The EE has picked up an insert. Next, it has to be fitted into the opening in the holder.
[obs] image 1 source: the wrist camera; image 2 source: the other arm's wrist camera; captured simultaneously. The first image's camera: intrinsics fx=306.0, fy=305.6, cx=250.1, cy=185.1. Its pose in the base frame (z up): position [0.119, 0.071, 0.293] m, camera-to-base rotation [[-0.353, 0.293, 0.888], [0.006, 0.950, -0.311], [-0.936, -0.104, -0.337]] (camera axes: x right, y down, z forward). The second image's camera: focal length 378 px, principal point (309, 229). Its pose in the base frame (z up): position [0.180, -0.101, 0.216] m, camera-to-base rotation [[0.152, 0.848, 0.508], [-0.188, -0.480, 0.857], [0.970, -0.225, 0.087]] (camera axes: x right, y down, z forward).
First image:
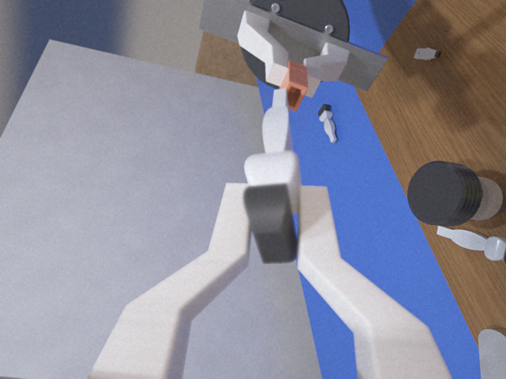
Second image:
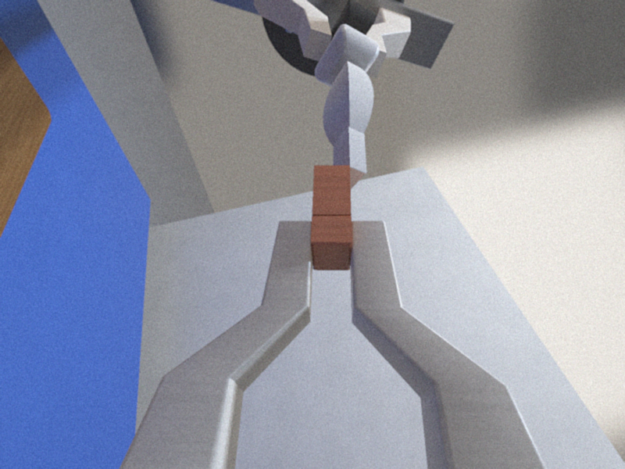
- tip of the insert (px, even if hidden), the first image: (281, 97)
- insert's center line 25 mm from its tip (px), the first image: (279, 128)
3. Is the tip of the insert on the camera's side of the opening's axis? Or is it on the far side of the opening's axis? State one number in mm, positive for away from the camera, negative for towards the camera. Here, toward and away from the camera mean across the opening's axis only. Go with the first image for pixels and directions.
-0.6
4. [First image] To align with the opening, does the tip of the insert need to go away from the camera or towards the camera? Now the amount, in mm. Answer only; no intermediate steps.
0.6 mm away
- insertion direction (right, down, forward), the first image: [0.10, -0.68, 0.72]
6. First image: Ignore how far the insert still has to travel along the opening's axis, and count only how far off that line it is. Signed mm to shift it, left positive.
-4.9 mm
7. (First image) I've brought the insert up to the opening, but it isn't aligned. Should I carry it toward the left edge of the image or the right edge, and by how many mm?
The right edge, 4.9 mm
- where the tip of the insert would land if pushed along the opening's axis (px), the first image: (281, 96)
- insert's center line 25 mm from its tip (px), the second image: (347, 119)
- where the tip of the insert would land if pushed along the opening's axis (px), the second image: (349, 183)
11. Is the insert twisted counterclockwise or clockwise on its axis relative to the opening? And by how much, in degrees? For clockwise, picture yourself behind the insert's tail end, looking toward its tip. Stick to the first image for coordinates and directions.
30 degrees counterclockwise
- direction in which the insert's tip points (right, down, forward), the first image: [0.10, -0.68, 0.72]
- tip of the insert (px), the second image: (349, 179)
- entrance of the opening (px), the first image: (292, 97)
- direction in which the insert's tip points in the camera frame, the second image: [-0.04, 0.82, -0.57]
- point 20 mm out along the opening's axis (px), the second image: (332, 130)
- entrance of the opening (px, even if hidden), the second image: (331, 180)
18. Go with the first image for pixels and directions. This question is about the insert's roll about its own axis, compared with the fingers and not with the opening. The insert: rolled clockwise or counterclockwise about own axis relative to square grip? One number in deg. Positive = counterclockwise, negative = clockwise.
11
